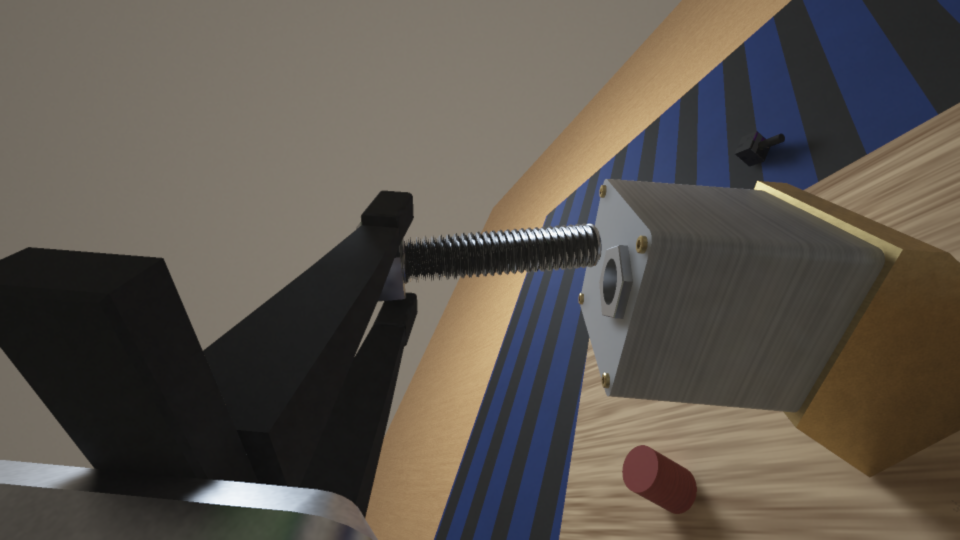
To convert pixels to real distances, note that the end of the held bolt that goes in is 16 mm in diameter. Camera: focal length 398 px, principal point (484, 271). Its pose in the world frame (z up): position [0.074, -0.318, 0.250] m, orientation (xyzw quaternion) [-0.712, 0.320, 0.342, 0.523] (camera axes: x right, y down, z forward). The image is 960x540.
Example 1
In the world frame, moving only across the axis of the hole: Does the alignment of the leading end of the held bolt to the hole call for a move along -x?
yes
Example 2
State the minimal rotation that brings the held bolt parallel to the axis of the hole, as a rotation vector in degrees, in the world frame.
[-11, 7, -7]
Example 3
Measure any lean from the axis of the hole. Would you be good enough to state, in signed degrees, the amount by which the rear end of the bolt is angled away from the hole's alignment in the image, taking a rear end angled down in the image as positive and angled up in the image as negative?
+9°
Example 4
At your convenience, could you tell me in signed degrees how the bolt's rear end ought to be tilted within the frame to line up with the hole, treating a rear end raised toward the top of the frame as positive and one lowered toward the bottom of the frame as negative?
+9°
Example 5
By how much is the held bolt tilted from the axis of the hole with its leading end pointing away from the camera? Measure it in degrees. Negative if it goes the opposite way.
+12
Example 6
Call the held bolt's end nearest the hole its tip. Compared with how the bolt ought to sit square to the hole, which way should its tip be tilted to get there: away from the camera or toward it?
Toward it
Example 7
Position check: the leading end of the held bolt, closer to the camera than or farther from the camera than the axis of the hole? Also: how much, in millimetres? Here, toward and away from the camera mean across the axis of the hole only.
6.9 mm closer
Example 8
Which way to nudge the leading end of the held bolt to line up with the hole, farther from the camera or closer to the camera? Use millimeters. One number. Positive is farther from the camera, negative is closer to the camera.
+6.9
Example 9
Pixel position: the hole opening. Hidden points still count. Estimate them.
(609, 281)
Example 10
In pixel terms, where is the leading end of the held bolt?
(592, 245)
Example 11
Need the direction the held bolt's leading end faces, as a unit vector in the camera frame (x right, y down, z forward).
[0.98, -0.09, 0.17]
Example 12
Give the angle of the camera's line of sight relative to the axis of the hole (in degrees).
74
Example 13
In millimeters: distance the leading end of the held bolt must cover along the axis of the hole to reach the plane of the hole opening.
9.3 mm
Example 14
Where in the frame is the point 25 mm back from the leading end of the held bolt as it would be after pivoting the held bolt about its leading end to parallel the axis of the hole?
(522, 239)
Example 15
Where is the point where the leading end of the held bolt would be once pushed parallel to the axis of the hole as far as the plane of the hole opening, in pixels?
(618, 247)
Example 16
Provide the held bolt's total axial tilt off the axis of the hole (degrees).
15
